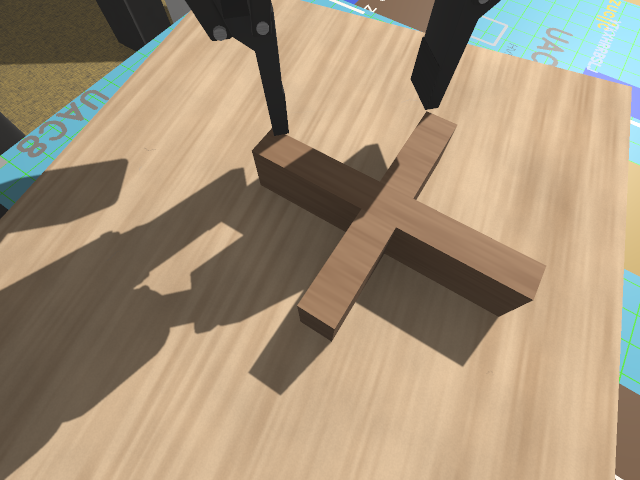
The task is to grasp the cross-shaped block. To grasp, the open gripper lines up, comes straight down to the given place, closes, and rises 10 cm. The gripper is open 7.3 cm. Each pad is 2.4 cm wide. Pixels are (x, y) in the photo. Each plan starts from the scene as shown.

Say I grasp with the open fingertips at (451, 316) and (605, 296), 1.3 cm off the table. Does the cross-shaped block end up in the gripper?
No.

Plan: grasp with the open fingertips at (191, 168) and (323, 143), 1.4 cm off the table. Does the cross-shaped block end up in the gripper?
No.

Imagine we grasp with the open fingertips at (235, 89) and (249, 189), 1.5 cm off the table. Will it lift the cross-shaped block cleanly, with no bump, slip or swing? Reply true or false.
false

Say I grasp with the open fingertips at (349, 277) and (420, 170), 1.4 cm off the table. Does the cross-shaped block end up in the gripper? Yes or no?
No

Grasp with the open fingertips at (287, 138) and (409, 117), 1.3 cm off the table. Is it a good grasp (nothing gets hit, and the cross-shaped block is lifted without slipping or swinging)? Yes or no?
No

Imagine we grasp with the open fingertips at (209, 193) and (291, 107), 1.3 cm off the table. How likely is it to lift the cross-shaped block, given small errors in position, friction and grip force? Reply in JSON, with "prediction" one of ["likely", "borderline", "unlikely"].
{"prediction": "borderline"}
